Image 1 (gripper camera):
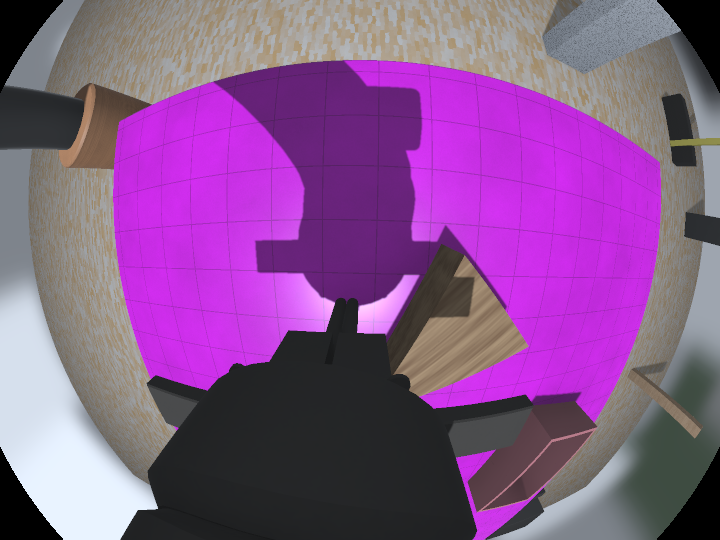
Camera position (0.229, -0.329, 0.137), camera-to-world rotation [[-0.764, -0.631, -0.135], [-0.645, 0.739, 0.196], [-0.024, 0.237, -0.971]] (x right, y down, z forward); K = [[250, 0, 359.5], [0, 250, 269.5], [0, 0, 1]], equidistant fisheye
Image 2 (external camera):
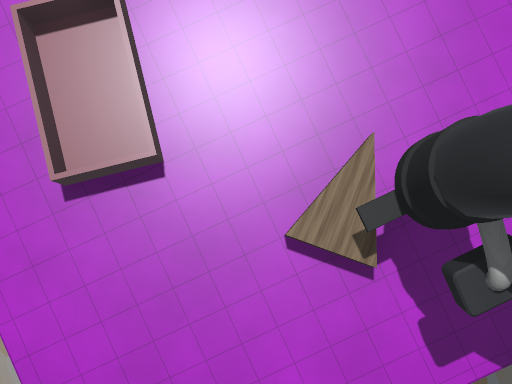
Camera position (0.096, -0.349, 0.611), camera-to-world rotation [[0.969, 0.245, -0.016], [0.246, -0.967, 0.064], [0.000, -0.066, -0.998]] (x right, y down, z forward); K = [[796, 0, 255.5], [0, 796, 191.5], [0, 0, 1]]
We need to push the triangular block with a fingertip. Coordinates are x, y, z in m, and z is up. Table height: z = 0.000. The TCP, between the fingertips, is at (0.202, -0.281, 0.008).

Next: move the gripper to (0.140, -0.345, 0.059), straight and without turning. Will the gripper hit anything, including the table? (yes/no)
yes
